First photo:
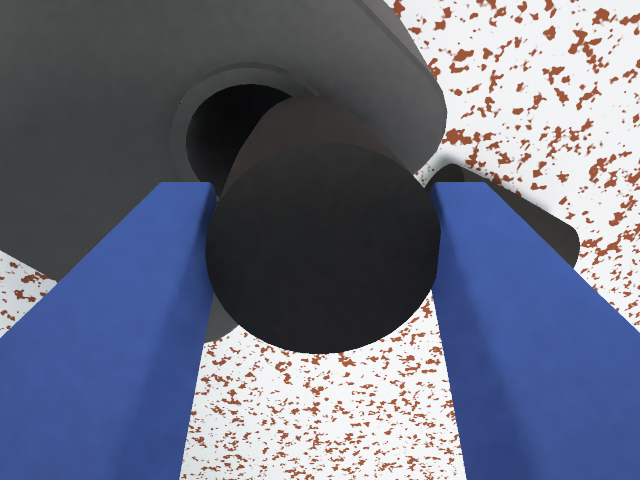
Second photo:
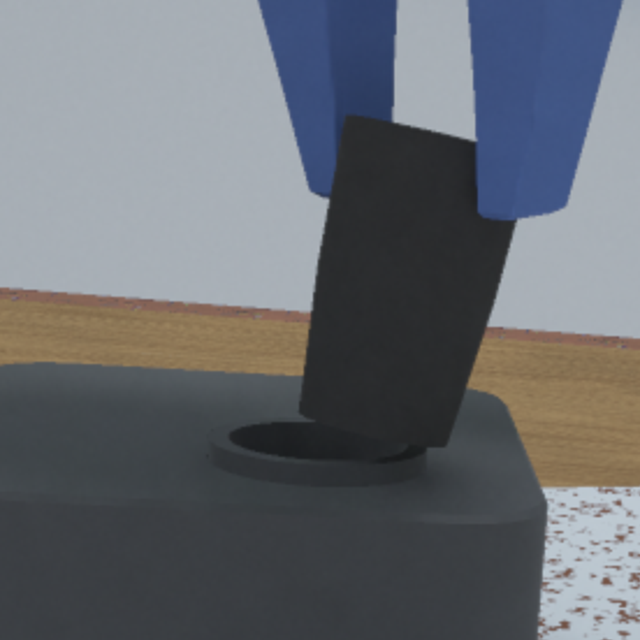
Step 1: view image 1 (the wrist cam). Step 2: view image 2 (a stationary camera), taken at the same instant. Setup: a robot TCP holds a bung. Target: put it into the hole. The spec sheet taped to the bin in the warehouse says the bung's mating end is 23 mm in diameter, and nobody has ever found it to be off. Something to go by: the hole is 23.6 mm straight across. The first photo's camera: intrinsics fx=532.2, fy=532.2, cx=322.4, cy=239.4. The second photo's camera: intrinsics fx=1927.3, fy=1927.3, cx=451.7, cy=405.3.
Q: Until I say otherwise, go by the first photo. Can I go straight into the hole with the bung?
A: No. Swing the bung's tail end 11° farther from the camera, pivoting on its leading end. Shift the bung 9.0 mm left and 2.0 mm farther from the camera. Then guide it straight in.

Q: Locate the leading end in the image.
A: [307, 154]

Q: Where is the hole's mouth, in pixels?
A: [254, 150]

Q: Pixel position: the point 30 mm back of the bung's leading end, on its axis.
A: [320, 227]

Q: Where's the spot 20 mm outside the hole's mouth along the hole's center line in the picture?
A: [243, 213]

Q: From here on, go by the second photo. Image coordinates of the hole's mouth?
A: [318, 440]

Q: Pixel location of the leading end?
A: [373, 428]

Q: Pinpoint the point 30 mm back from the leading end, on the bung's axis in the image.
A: [425, 198]

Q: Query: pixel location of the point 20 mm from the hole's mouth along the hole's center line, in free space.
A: [326, 289]

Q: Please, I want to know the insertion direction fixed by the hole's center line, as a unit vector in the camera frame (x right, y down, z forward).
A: [-0.07, 0.98, 0.19]

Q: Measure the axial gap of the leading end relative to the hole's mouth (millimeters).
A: 3.2 mm

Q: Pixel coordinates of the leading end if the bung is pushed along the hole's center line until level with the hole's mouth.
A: [371, 453]

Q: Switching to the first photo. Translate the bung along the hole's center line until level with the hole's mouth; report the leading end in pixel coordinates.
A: [307, 145]

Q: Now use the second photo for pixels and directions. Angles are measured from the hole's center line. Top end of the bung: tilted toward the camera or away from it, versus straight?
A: Away

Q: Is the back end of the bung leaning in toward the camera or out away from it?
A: away
